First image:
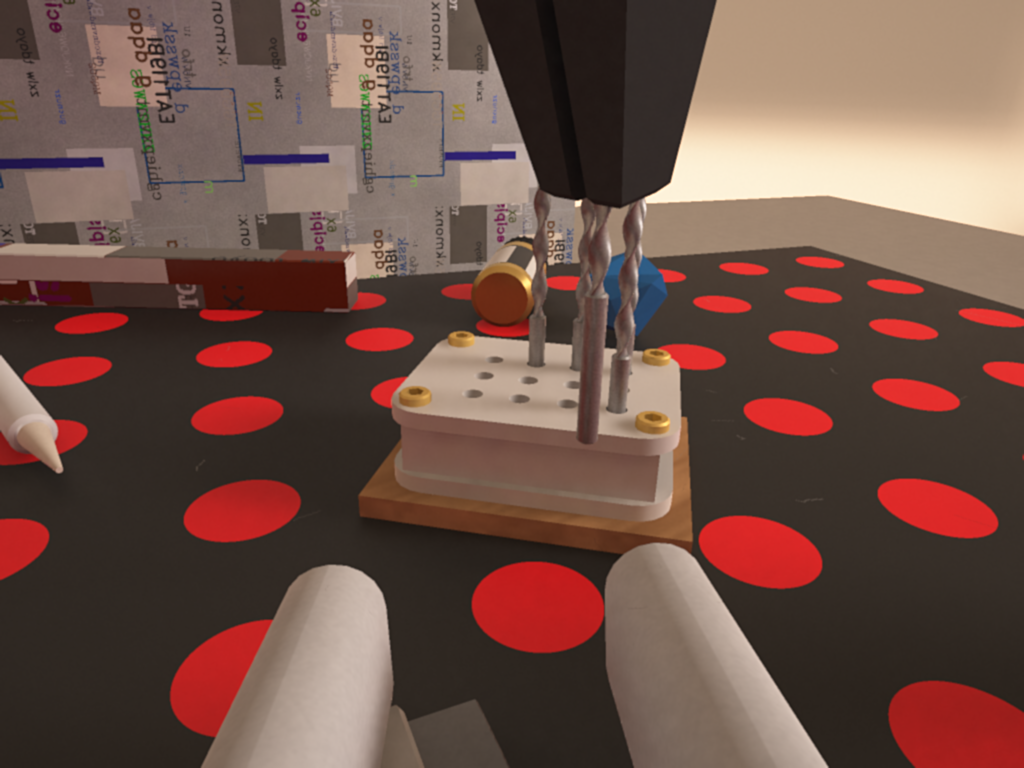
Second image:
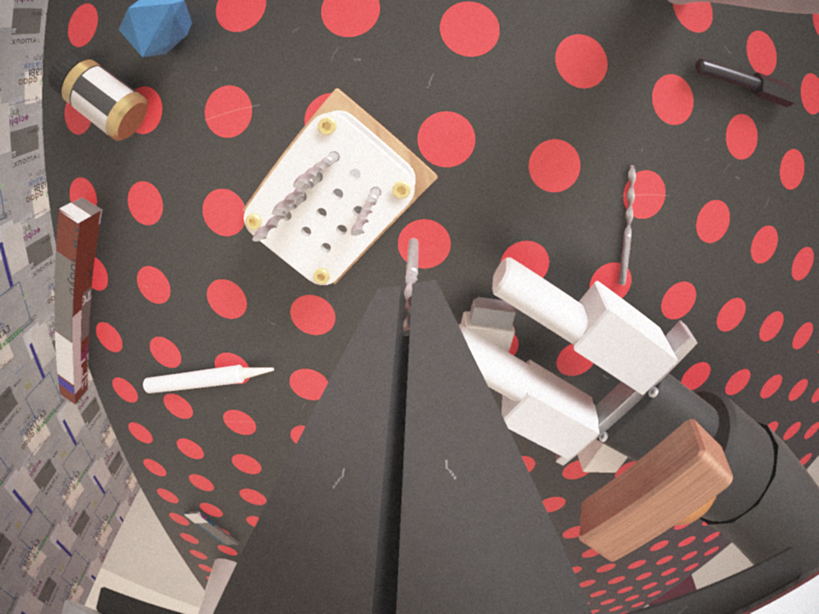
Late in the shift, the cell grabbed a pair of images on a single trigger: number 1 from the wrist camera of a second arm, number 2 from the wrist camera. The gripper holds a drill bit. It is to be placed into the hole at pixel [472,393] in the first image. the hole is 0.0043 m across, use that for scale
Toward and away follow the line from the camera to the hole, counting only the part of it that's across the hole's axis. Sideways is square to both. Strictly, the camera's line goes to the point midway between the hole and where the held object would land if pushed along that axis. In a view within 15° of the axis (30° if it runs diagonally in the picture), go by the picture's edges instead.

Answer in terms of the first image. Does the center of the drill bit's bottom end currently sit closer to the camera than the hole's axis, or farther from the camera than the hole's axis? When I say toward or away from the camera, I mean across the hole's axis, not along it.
Closer

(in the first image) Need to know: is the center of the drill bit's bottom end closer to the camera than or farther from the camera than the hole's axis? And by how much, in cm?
Closer, 2.66 cm

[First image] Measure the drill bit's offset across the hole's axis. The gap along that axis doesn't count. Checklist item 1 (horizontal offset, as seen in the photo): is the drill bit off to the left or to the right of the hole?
Right

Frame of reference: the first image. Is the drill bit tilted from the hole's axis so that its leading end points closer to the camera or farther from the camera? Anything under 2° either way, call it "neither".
neither
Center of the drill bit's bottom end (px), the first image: (586, 440)
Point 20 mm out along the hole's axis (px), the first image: (472, 301)
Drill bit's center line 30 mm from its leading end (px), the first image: (598, 269)
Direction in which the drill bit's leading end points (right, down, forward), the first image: [-0.02, 0.92, 0.40]
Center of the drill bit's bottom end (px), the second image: (413, 242)
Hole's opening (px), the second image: (325, 247)
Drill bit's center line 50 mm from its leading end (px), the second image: (409, 314)
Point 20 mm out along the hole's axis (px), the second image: (313, 269)
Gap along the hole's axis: 0.40 cm
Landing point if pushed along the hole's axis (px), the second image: (413, 238)
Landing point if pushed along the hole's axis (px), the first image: (585, 460)
